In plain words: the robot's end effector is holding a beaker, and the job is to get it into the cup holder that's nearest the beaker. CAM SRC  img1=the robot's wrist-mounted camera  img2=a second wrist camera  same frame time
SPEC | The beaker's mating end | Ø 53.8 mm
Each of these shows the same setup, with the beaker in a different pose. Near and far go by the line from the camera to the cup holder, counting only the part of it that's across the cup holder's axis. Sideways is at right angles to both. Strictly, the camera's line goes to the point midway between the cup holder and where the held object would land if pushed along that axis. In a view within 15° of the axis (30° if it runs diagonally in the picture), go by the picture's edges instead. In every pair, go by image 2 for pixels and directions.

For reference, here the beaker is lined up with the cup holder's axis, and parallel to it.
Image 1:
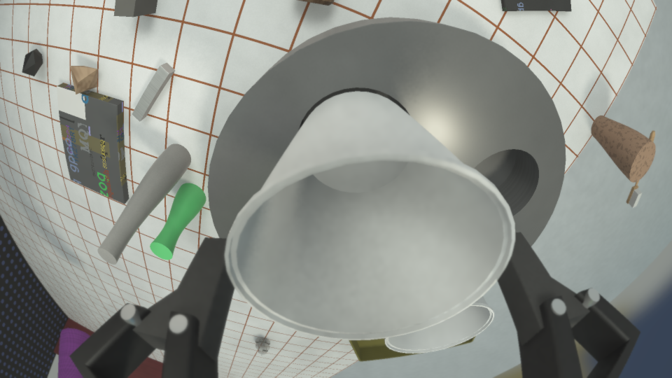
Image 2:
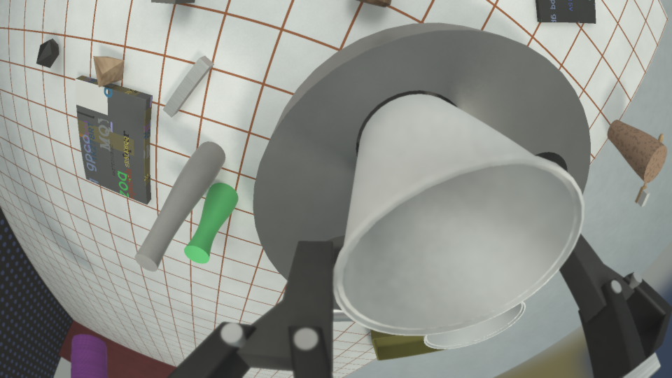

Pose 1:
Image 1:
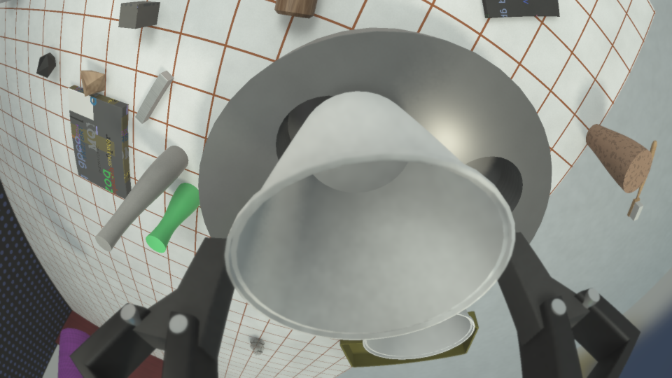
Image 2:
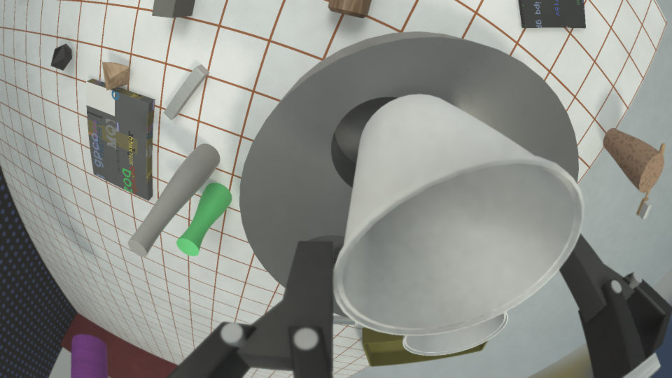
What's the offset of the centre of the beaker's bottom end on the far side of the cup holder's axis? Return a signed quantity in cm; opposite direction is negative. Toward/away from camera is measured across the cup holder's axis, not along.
0.0
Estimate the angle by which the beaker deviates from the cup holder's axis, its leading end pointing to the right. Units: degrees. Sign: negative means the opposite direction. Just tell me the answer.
-2
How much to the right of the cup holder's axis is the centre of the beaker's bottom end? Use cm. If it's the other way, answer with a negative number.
+1.3
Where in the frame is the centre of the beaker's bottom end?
[415, 148]
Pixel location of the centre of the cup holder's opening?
[387, 151]

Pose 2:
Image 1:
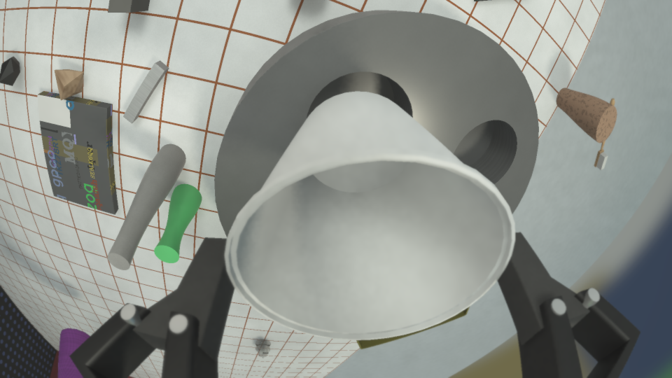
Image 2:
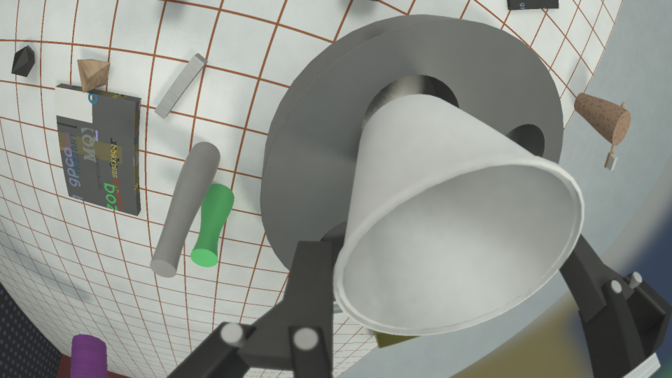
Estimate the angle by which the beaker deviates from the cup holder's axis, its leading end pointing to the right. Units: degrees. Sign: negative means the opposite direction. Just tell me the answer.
+7
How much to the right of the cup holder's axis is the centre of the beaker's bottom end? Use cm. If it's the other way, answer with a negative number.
-0.7
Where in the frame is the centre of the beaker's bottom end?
[415, 148]
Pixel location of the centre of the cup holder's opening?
[414, 127]

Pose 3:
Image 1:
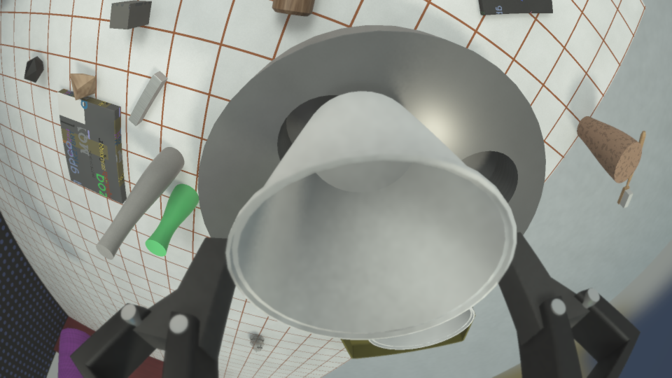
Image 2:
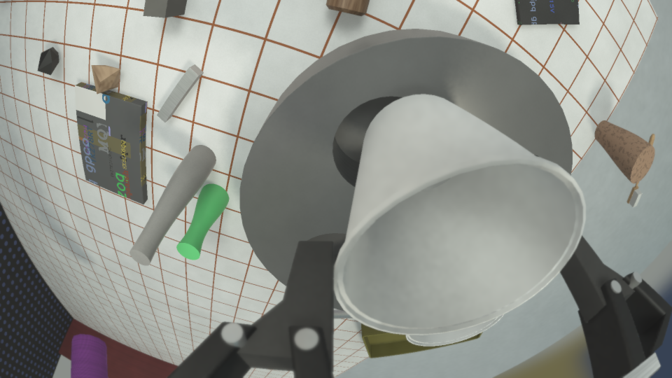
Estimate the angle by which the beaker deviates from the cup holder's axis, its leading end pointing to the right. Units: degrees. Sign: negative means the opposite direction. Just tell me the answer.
+1
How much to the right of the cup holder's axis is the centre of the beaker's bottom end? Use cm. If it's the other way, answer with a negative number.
+1.4
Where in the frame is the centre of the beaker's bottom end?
[419, 148]
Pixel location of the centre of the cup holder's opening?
[389, 150]
